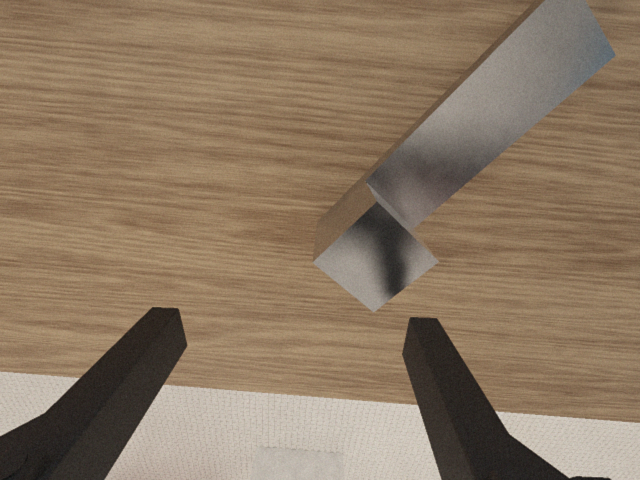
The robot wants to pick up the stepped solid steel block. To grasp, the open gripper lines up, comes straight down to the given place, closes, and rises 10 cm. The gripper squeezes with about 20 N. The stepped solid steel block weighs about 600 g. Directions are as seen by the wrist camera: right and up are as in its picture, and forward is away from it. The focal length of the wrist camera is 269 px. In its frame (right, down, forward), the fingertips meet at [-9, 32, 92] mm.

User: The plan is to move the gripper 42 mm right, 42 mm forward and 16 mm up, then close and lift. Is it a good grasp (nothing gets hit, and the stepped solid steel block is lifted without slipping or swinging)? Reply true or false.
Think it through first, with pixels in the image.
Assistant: Open fingertips: [310, 267] and [463, 273]
Their height above the table: 13 mm
Way in: clear.
The fingers overlap it by 29 mm from their tips.
They meet a corner or a slope.
That's too steep for friction to hold.
Answer: false

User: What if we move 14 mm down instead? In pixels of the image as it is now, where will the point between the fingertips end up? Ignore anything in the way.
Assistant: [293, 374]

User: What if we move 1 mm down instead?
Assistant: [293, 334]

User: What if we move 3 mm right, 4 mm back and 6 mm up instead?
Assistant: [300, 318]
